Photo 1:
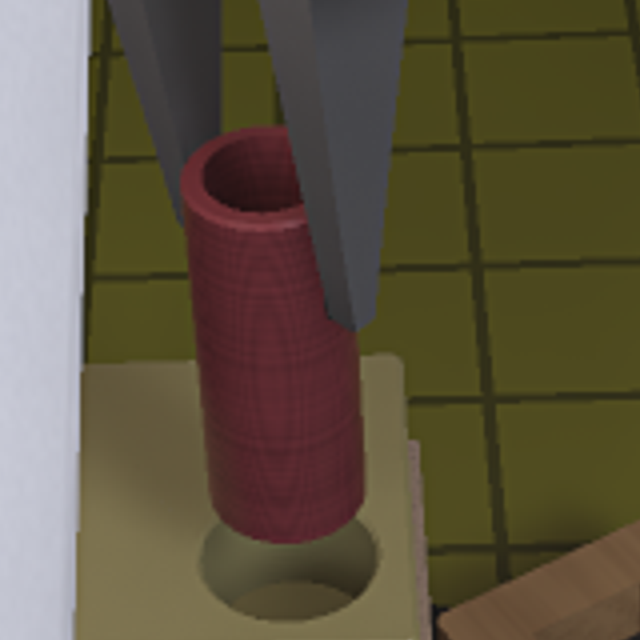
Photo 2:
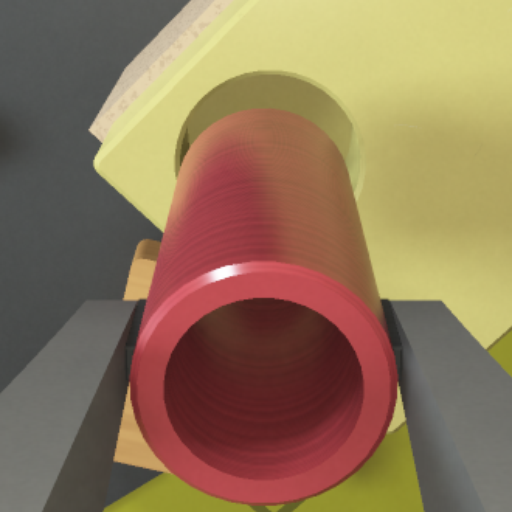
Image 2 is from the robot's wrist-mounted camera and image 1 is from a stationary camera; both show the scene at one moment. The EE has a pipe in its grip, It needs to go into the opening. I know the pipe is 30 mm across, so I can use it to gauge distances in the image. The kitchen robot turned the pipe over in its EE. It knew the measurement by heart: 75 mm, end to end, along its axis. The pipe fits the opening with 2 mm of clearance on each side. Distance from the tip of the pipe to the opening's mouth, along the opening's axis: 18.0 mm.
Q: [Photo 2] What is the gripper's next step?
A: It's lined up and straight, so push it straight in.

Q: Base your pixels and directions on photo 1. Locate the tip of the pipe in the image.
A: (287, 487)

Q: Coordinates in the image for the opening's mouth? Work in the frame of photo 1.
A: (288, 553)

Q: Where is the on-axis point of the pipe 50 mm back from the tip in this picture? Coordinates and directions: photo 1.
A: (272, 283)

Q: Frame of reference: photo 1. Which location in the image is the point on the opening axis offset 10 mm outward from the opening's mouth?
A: (285, 515)

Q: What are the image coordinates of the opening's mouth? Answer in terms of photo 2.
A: (270, 164)

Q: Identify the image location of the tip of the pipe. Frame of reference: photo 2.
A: (263, 192)

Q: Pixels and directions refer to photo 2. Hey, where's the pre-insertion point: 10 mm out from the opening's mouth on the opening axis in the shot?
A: (270, 179)

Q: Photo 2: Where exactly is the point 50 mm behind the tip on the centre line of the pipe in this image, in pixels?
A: (263, 304)

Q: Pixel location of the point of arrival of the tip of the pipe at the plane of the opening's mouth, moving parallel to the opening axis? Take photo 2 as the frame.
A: (263, 164)

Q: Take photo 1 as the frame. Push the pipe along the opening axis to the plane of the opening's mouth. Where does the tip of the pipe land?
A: (292, 556)

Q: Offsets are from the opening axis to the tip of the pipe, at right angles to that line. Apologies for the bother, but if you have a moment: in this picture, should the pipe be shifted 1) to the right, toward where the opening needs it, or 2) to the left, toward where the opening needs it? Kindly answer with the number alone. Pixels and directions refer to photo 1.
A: 2
